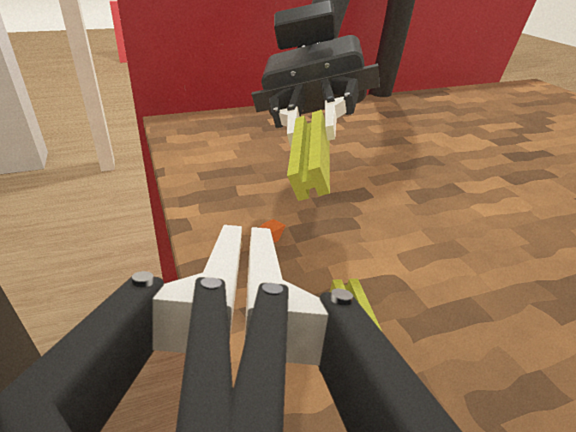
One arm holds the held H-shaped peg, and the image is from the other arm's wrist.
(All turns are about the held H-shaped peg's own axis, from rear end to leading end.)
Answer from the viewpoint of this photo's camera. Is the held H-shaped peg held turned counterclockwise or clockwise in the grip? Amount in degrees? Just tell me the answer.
counterclockwise, 8.1°
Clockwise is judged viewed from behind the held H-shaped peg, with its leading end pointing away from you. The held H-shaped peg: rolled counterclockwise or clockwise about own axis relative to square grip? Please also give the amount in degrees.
clockwise, 8.1°
